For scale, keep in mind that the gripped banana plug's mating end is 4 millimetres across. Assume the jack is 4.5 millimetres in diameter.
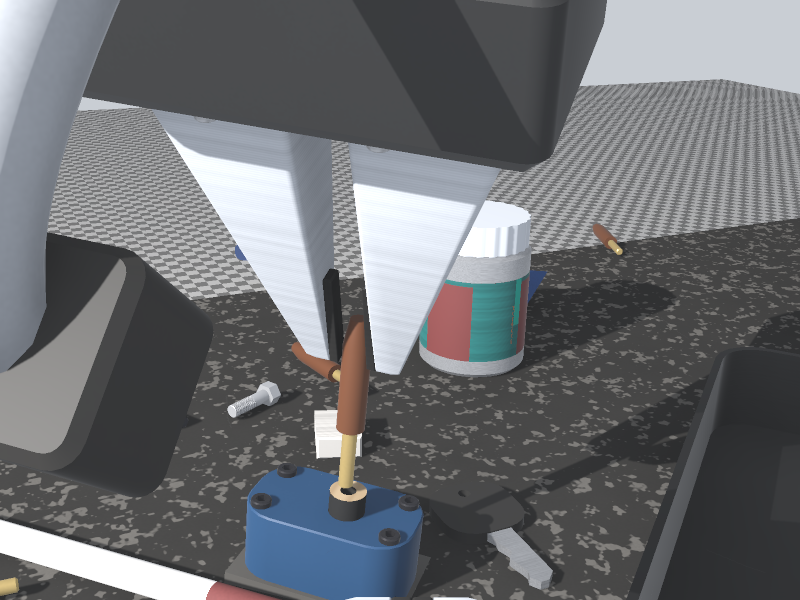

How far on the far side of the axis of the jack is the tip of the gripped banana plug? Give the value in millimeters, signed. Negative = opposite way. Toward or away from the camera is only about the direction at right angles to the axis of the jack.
-0.4
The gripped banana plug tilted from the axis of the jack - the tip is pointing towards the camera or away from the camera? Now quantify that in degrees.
0°
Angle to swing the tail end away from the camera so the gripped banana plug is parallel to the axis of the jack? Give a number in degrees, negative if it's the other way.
0
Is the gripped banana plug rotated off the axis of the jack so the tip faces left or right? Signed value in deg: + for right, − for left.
0
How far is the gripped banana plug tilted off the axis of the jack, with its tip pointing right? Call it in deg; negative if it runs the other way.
0
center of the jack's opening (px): (348, 490)
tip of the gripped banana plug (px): (345, 485)
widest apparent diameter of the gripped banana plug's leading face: 10 px
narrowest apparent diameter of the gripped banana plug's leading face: 6 px
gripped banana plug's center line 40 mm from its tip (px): (356, 352)
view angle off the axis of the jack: 56°
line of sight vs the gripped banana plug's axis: 56°
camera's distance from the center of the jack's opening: 26.2 cm
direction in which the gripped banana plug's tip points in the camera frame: [-0.10, 0.92, 0.38]
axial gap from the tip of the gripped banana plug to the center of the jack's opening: 1.8 mm
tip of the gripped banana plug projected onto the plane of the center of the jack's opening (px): (344, 491)
